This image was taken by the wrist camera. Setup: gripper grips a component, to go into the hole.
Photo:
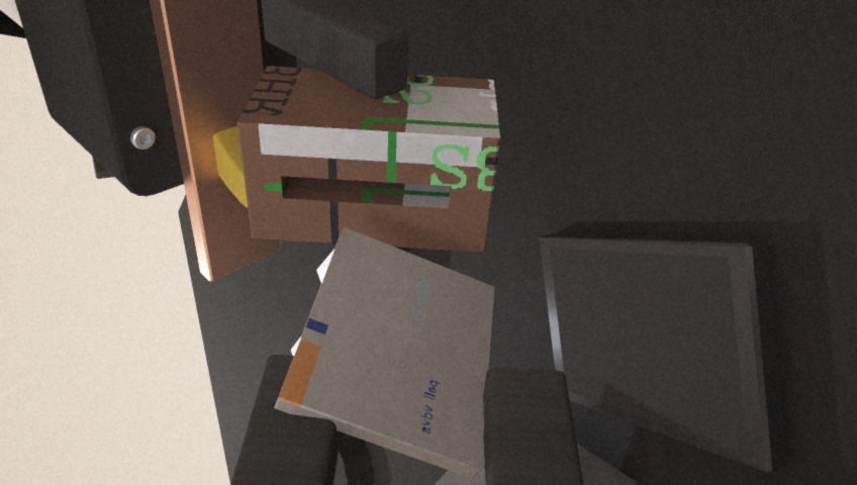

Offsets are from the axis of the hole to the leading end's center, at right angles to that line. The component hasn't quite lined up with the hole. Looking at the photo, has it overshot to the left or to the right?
It has overshot to the right.
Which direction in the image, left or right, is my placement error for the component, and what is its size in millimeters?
Right, 9 mm
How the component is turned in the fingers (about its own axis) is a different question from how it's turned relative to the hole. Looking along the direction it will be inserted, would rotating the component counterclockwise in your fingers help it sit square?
Yes
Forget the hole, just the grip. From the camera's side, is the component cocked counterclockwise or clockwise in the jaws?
clockwise
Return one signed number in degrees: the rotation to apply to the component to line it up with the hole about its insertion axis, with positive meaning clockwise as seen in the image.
-19
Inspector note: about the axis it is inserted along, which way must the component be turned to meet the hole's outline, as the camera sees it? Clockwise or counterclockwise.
counterclockwise
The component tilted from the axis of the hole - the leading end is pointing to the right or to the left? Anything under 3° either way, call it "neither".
right
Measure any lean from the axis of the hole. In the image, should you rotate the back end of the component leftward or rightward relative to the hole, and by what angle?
Rightward, 5°
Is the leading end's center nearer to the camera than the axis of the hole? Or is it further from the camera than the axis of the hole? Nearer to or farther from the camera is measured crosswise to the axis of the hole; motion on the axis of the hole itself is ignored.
further
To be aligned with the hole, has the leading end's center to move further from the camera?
no
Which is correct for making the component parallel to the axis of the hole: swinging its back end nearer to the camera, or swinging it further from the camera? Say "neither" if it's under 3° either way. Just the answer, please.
neither
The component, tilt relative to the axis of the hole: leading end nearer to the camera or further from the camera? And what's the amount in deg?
1° nearer
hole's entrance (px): [366, 192]
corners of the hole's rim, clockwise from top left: [280, 176], [451, 186], [449, 208], [282, 198]
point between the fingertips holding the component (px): [415, 381]
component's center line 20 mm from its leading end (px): [396, 361]
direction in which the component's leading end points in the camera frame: [0.12, -0.60, 0.79]
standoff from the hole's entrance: 10 mm
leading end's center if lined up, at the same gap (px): [359, 230]
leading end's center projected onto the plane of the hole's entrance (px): [420, 222]
